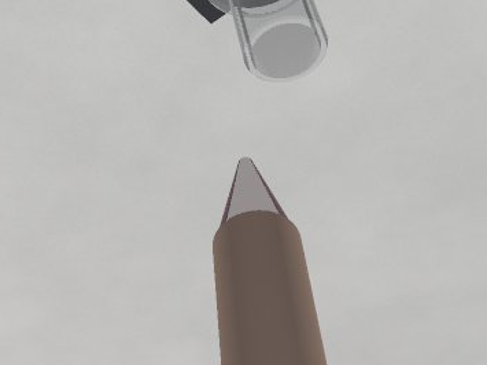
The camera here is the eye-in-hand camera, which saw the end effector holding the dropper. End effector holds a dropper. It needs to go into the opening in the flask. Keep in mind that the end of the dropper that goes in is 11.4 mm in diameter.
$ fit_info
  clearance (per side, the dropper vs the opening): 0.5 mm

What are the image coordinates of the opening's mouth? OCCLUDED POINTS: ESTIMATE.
(285, 51)

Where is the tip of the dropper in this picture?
(245, 162)

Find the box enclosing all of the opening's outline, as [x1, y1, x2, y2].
[250, 23, 321, 78]

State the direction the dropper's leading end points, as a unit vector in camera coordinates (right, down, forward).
[0.05, -0.55, 0.84]

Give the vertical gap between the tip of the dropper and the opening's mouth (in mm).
22.0 mm

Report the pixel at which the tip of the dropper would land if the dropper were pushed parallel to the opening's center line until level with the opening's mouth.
(225, 75)

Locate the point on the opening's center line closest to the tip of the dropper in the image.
(313, 138)

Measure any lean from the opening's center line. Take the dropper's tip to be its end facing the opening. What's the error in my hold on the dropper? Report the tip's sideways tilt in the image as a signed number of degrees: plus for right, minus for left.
2°

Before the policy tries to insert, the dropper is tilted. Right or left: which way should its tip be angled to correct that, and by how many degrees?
Left, 2 degrees

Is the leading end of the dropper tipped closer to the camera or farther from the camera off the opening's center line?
Farther

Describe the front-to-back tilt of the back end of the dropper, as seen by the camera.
Leaning toward the camera

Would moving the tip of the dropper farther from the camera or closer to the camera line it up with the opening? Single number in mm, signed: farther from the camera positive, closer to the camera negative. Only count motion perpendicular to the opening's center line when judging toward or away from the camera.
-1.6

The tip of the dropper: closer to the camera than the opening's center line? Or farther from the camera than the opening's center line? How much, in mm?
Farther, 1.6 mm

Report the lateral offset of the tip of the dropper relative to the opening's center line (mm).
11.4 mm

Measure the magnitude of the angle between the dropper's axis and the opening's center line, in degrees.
12 degrees
